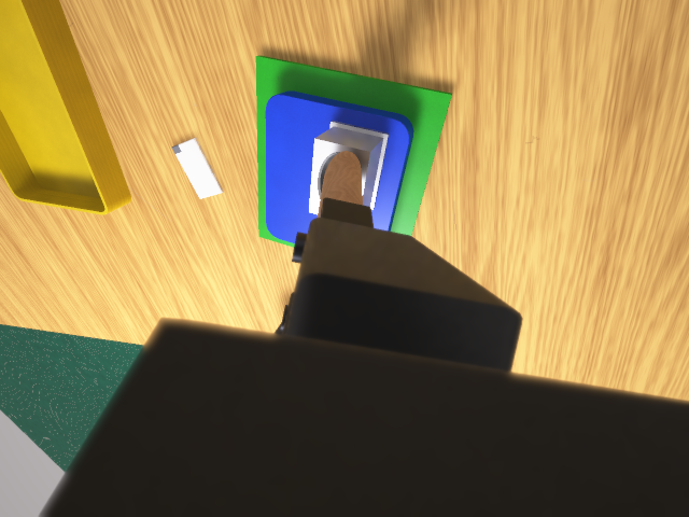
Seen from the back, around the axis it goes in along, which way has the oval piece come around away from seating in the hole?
Clockwise
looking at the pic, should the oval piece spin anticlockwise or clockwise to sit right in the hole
anticlockwise
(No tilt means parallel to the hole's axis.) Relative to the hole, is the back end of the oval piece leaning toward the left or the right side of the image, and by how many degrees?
Toward the right side, 17 degrees
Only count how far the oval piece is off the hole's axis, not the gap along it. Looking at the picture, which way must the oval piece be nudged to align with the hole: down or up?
Down
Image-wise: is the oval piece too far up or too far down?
Too far up
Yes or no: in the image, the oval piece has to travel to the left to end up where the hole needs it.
Yes
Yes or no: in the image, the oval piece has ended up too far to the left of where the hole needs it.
No
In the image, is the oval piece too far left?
No
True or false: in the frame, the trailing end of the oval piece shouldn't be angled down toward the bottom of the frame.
True
